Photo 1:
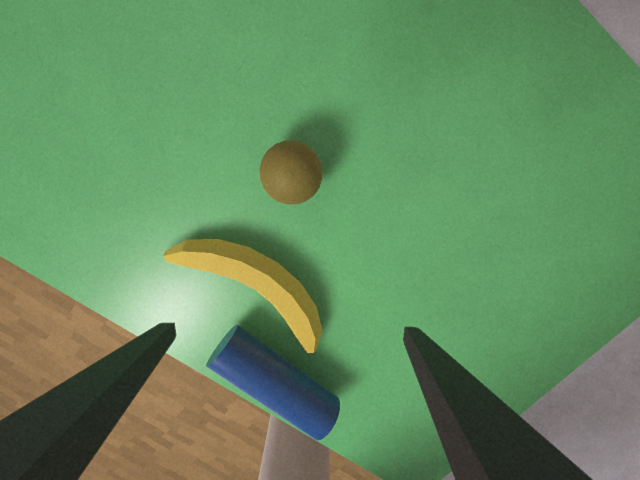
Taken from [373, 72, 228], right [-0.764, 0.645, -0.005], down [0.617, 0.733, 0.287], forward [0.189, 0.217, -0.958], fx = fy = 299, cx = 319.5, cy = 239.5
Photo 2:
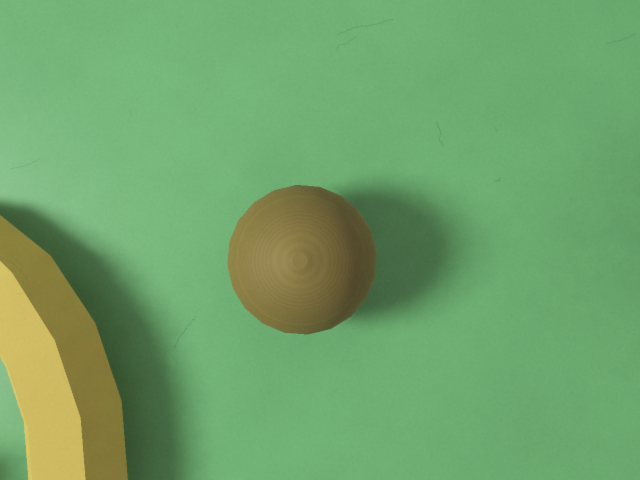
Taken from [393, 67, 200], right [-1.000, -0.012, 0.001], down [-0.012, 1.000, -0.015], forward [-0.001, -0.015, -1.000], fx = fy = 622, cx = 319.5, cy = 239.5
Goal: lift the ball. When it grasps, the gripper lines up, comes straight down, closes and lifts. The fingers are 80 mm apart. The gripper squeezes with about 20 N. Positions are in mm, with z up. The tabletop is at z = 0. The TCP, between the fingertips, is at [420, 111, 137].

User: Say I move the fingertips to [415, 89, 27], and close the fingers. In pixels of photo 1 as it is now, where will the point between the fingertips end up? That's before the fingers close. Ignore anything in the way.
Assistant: [290, 212]

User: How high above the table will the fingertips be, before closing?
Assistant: 27 mm

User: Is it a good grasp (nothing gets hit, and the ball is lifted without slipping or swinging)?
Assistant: No.

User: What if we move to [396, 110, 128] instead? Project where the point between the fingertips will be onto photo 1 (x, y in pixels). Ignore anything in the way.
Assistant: [340, 279]

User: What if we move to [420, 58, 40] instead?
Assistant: [248, 184]

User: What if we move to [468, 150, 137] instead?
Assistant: [265, 460]
